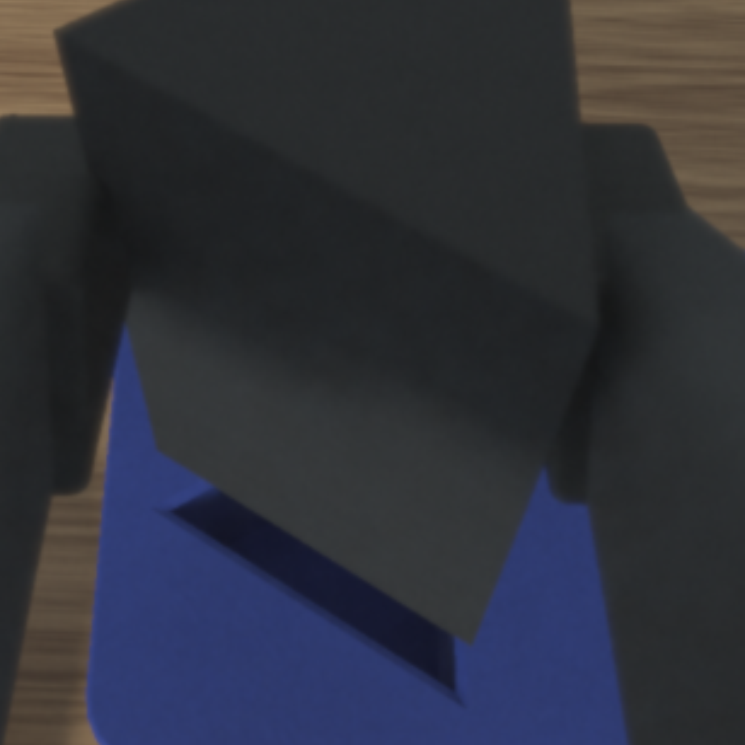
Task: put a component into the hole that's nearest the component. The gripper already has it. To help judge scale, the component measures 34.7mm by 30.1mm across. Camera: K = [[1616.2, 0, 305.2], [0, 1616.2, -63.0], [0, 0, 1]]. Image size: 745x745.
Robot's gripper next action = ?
It's lined up and straight, so push it straight in.
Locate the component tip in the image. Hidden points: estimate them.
(361, 454)
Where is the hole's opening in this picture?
(357, 511)
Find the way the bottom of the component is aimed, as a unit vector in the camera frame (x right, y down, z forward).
[0.00, 0.57, 0.82]
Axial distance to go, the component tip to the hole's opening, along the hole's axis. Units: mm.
20 mm
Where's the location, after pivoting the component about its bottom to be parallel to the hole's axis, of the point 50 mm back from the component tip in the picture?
(379, 240)
